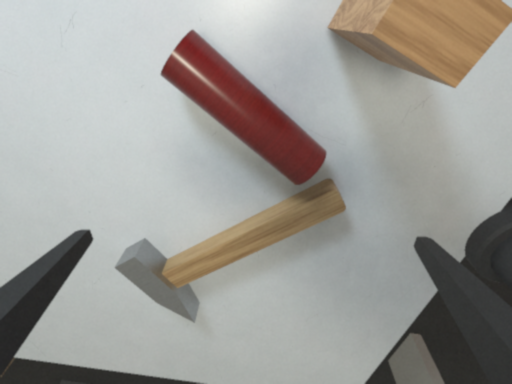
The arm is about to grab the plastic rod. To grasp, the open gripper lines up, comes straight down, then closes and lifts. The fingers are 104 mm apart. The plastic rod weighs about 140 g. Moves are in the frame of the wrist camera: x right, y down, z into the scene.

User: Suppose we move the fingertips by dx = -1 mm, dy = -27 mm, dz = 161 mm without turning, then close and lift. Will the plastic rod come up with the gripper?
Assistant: No.

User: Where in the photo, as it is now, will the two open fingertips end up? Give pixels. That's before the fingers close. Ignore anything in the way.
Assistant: (194, 177) and (312, 179)

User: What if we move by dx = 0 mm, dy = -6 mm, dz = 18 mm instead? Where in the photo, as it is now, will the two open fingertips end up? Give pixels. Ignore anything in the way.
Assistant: (118, 210) and (388, 216)

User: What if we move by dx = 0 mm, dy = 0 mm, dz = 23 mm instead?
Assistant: (124, 226) and (383, 231)

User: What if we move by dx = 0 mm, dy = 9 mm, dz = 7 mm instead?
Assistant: (103, 256) and (403, 263)

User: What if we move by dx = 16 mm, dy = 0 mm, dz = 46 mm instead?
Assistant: (179, 220) and (395, 224)

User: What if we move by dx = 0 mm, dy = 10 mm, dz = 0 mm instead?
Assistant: (91, 264) and (415, 271)

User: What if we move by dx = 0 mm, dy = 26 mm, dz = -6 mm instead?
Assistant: (81, 322) and (425, 332)

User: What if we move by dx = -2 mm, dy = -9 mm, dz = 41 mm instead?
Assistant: (138, 201) and (362, 205)

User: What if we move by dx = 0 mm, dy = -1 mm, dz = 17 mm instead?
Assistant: (117, 225) and (390, 231)
